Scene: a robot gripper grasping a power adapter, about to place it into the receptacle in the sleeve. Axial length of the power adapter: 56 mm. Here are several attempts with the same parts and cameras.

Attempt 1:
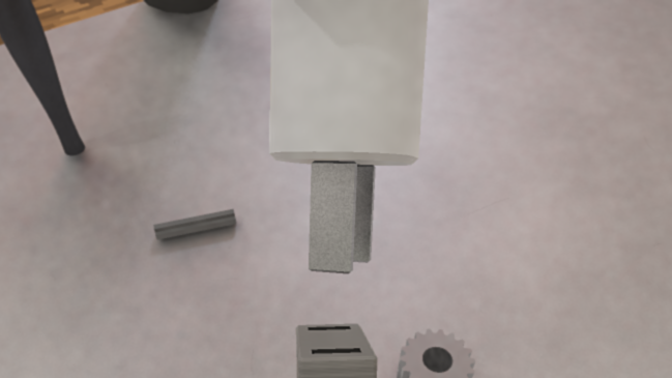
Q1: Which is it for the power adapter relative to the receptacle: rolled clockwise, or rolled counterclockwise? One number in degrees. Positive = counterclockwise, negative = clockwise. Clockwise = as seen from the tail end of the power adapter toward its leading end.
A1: -20.6

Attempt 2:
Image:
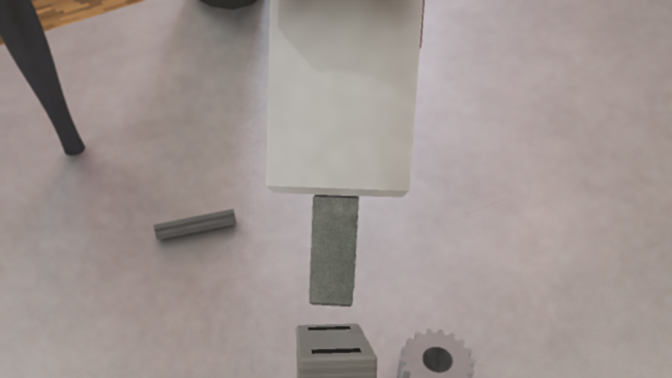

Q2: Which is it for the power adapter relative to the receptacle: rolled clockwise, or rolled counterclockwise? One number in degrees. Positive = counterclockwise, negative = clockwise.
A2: -8.1

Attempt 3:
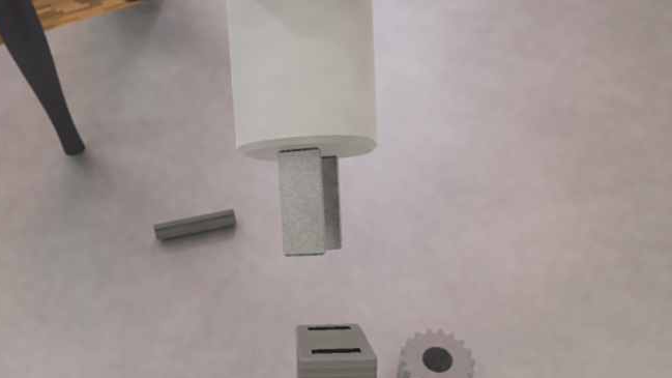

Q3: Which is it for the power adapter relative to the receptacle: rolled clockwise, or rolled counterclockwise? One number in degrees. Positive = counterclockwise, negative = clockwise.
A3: -16.9

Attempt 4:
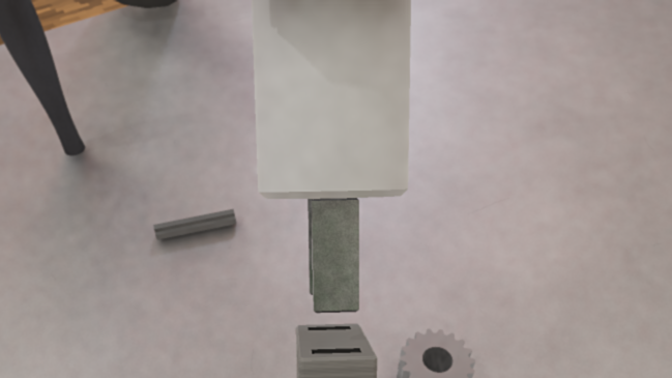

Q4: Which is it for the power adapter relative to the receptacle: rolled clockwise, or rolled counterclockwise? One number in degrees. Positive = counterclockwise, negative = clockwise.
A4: 0.0

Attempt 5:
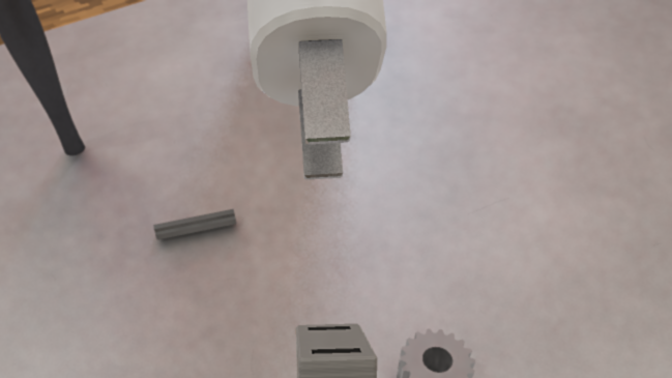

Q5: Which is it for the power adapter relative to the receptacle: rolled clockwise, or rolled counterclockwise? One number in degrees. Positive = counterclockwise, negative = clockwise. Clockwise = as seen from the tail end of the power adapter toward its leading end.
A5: -0.1
